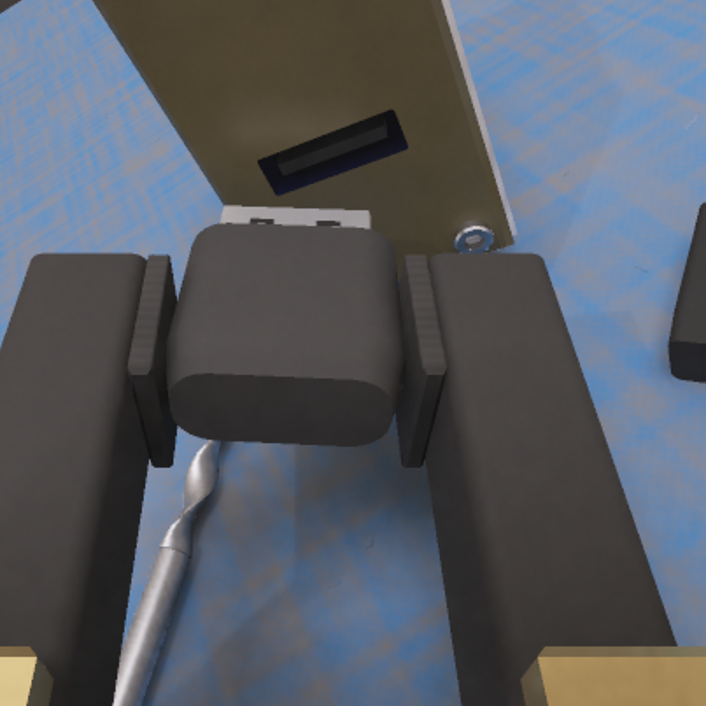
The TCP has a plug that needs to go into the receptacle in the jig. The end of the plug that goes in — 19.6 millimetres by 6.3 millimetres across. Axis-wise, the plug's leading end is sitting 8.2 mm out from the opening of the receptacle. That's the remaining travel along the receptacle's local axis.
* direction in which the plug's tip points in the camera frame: [0.06, -0.66, 0.75]
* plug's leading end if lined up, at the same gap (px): x=334, y=190
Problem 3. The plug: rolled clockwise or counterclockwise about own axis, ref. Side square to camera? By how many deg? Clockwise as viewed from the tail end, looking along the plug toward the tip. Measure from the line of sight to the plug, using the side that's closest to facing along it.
counterclockwise, 3.4°
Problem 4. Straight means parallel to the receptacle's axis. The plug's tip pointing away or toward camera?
away
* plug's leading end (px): x=296, y=226
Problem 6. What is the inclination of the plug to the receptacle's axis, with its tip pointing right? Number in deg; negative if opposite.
+2.5
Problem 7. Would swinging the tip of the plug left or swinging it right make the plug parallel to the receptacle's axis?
left
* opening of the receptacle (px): x=332, y=154
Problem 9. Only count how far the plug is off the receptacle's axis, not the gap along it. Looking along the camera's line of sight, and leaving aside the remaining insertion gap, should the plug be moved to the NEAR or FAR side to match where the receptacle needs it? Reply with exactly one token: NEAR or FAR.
NEAR
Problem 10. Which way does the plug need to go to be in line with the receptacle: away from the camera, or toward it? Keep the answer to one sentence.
It needs to go toward the camera.
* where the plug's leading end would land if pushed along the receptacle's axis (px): x=296, y=190
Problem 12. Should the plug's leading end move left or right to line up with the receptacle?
right
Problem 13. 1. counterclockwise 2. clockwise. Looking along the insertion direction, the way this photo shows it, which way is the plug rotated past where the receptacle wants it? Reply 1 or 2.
2
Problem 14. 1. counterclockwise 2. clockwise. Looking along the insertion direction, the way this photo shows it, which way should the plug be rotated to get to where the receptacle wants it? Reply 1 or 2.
1
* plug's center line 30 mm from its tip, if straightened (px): x=295, y=404
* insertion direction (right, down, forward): [0.01, -0.72, 0.69]
